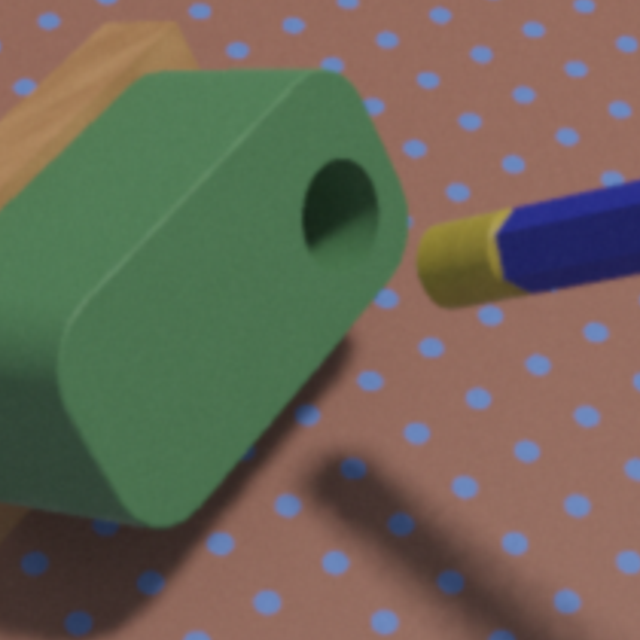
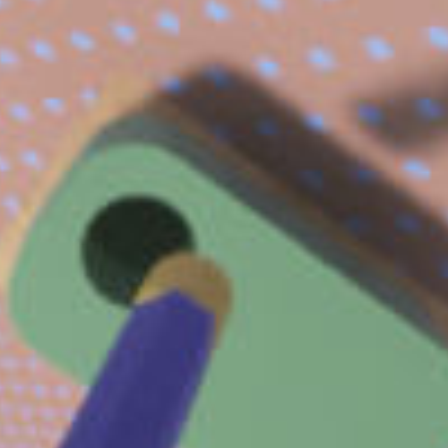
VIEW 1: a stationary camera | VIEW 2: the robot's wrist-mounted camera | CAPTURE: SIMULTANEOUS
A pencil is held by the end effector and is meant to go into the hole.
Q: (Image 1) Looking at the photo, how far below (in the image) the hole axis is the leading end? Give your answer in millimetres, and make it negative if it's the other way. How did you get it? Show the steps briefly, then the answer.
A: Leading end at (440, 268), hole at (341, 216)
Gap along the axis ≈ 19.7 mm
Pushed straight in, it lands at (324, 261)
Its miss has a component of 45.7 px down in the image
Scale that way ≈ 7.54 px/mm
Offset = 45.7 / 7.54 = 6.1 mm
=> 6.1

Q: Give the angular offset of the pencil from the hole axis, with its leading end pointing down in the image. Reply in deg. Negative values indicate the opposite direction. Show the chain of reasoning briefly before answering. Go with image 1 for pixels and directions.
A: Leading end at (440, 268)
20 mm back along its center line: (561, 243)
If it were straight, that would be at (570, 275)
The difference has a component of 32.1 px up in the image
At about 8.3 px/mm, that's 32.1 / 8.3 = 3.9 mm
Its rear end leans asin(3.9 / 20) = 11° that way, so its leading end points down in the image
=> 11

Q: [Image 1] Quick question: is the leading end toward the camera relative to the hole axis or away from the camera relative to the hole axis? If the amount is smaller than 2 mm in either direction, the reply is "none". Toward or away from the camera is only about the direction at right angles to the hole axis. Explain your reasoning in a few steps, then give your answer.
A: Leading end at (440, 268), hole at (341, 216)
Gap along the axis ≈ 19.7 mm
Pushed straight in, it lands at (324, 261)
Its miss has a component of 14.4 px toward the camera
Scale that way ≈ 4.99 px/mm
Offset = 14.4 / 4.99 = 2.9 mm
=> Toward

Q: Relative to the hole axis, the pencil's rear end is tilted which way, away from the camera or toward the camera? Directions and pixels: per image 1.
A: Toward
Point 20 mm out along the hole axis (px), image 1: (459, 221)
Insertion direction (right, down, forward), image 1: [-0.76, -0.03, 0.65]
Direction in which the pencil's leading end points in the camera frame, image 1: [-0.70, 0.17, 0.69]
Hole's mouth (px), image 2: (138, 252)
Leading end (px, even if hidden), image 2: (190, 293)
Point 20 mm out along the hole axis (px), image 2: (137, 284)
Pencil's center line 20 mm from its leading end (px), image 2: (163, 351)
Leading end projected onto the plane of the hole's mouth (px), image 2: (187, 261)

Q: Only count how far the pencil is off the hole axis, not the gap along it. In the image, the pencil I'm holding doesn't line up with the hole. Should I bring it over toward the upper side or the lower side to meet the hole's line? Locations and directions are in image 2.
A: upper

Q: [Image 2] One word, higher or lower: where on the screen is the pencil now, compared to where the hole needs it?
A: lower
